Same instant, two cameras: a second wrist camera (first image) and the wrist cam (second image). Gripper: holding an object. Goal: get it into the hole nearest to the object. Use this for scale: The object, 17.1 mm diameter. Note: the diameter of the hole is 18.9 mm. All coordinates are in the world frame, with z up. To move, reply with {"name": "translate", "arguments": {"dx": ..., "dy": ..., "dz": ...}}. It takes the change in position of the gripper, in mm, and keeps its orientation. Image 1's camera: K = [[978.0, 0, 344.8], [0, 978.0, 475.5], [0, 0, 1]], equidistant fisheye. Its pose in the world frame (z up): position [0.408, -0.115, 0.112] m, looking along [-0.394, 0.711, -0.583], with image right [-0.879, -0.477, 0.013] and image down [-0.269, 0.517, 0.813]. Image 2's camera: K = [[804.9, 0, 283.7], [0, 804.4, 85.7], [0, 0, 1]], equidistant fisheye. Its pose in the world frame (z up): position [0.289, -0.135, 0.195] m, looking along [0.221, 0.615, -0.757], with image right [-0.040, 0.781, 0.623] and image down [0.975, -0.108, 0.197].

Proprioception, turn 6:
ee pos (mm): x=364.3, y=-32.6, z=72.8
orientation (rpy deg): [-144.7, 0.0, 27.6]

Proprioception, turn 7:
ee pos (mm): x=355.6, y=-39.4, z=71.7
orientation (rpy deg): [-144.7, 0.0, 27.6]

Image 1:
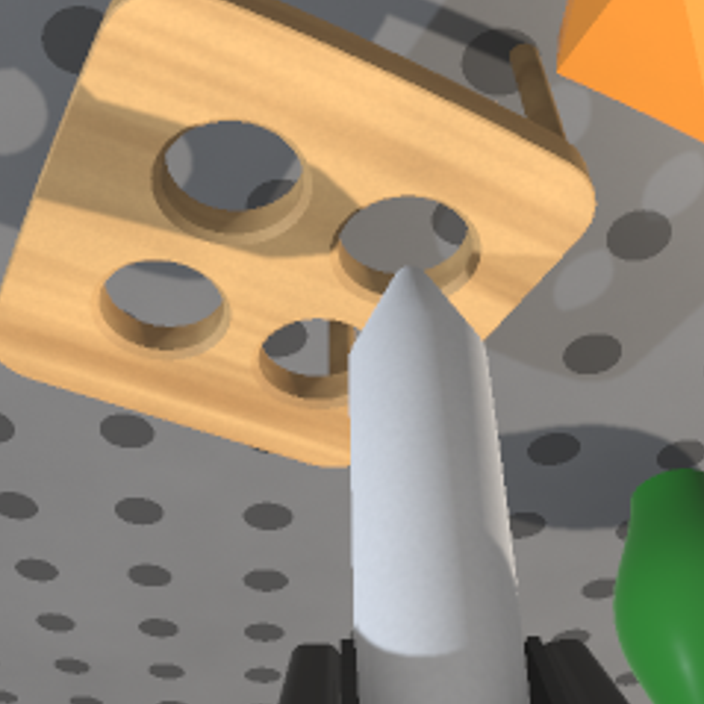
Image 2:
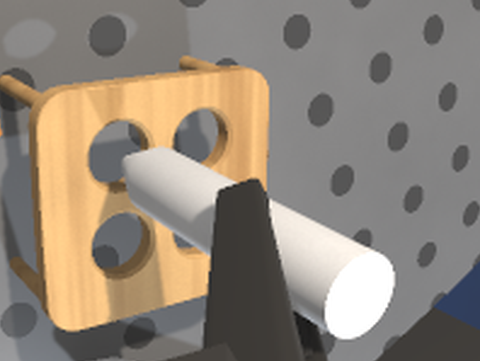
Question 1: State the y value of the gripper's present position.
-39.4
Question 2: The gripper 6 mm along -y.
{"name": "translate", "arguments": {"dx": 0.0, "dy": -6.0, "dz": 0.0}}
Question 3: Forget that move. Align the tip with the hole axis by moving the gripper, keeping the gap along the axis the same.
{"name": "translate", "arguments": {"dx": -0.1, "dy": 0.9, "dz": 0.0}}
